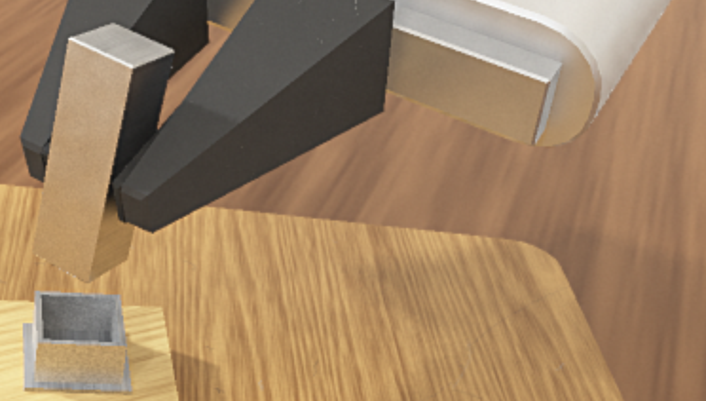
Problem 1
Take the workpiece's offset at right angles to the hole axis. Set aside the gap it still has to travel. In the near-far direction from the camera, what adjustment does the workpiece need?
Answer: Move it nearer the camera.

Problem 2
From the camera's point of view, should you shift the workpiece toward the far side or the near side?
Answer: The near side

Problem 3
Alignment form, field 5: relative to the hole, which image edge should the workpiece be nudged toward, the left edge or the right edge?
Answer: Right edge

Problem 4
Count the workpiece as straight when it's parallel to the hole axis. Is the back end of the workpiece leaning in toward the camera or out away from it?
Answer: away

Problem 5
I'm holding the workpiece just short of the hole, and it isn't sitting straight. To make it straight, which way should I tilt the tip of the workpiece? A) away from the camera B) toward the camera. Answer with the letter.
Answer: A

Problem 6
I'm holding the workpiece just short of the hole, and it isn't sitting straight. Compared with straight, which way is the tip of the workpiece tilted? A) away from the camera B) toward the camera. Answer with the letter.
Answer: B

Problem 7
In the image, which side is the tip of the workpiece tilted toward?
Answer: Left

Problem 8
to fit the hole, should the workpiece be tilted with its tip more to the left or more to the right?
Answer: right
